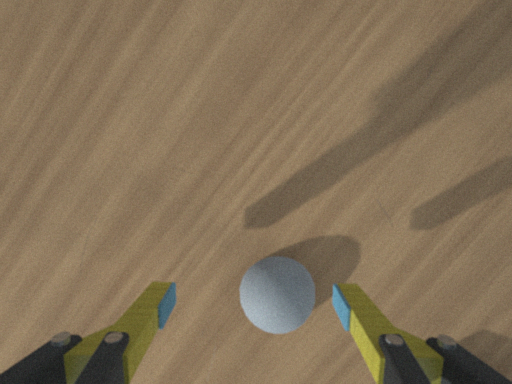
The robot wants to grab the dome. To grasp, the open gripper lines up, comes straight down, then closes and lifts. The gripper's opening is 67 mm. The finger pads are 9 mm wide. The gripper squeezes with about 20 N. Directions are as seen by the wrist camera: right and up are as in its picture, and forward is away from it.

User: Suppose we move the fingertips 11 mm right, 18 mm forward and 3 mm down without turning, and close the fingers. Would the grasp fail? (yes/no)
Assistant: no

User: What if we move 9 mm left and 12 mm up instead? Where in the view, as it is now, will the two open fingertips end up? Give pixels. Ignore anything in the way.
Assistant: (156, 264) and (312, 266)

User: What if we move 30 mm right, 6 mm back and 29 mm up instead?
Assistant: (245, 226) and (410, 227)

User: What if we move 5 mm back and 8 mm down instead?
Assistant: (172, 316) and (335, 317)

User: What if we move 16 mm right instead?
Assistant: (213, 292) and (369, 293)
